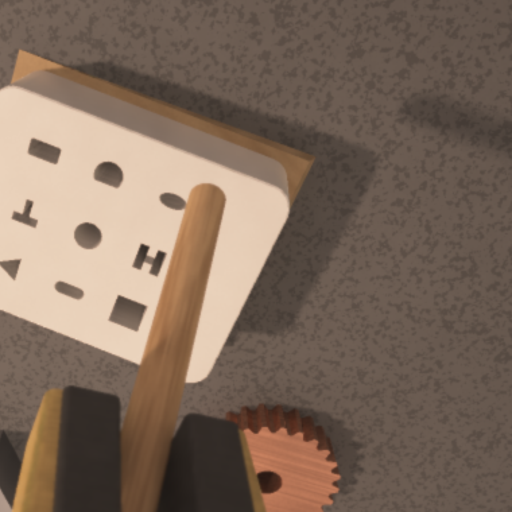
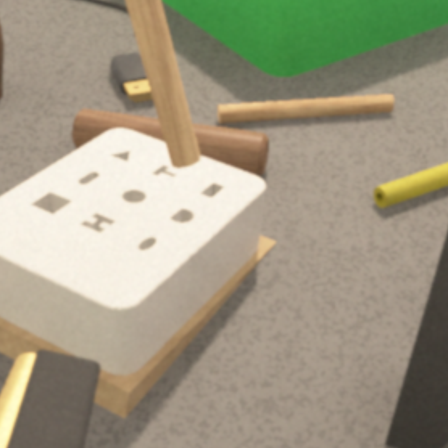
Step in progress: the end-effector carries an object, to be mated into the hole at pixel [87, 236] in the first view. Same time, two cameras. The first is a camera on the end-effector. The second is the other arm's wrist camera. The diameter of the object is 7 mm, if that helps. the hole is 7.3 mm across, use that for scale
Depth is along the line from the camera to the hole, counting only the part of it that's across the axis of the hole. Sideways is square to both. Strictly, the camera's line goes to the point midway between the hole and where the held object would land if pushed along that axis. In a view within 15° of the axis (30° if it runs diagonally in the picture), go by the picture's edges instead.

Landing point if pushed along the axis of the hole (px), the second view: (182, 273)
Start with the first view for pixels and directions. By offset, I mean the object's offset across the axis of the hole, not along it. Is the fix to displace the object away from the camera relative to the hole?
Yes
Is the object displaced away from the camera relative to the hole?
No
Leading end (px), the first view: (207, 198)
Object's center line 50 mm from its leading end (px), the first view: (153, 409)
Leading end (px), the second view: (186, 161)
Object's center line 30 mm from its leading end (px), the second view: (150, 29)
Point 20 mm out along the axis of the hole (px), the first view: (68, 268)
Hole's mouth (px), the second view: (134, 196)
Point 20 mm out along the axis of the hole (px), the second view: (132, 134)
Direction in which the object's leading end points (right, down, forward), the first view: [0.25, -0.69, 0.68]
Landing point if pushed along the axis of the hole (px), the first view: (217, 152)
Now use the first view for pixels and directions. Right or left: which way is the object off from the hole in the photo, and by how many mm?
Right, 20.1 mm
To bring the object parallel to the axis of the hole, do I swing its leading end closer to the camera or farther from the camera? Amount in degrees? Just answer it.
Farther, 17 degrees
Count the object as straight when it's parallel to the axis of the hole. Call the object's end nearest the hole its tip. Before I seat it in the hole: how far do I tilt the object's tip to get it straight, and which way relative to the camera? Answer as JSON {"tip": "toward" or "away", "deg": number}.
{"tip": "away", "deg": 17}
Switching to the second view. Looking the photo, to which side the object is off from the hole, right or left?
Right
